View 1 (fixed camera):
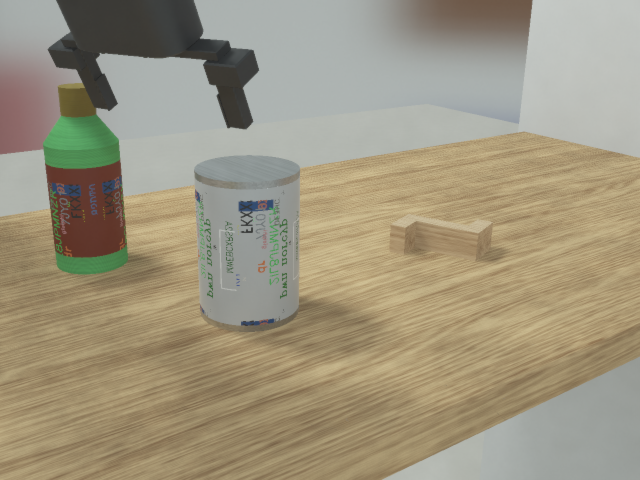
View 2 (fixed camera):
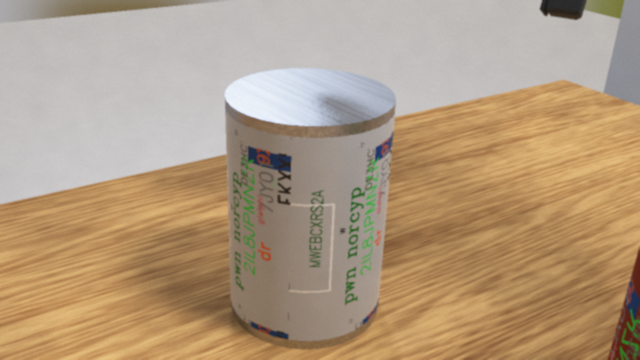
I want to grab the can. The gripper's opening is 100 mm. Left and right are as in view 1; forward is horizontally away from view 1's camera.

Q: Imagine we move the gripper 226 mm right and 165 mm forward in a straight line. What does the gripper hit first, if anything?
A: Nothing
